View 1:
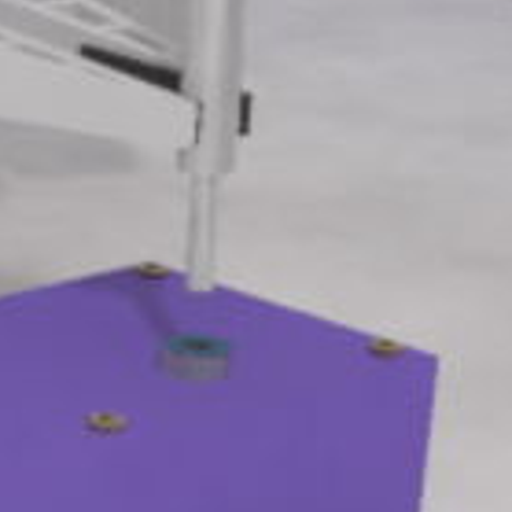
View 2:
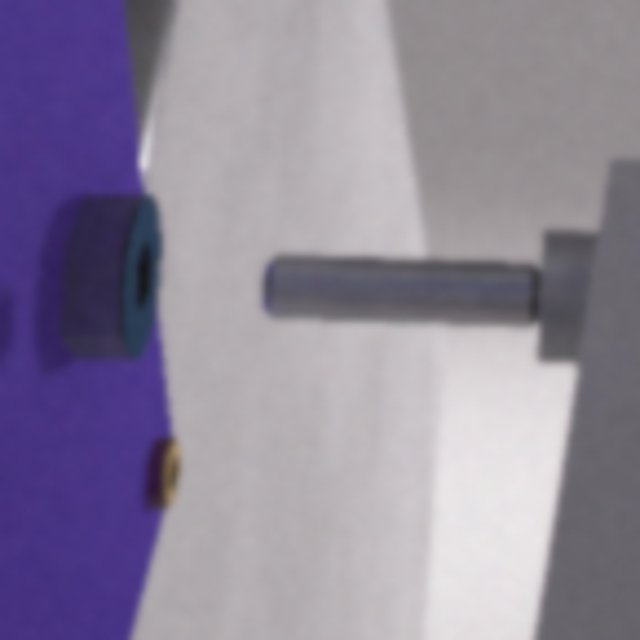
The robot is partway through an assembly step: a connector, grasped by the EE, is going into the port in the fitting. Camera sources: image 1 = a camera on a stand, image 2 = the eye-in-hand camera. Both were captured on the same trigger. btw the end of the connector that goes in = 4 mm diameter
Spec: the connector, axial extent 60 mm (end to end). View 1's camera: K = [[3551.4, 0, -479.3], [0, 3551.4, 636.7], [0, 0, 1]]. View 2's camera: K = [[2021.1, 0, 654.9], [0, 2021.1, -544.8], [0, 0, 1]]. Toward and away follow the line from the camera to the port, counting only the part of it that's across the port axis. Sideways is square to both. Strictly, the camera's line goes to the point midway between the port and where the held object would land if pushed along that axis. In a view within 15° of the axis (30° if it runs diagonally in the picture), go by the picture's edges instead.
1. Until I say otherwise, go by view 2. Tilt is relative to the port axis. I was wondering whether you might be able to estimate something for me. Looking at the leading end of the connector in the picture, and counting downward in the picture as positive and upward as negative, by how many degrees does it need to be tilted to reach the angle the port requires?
+2°

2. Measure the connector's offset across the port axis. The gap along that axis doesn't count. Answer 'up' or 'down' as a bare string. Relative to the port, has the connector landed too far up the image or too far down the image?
down
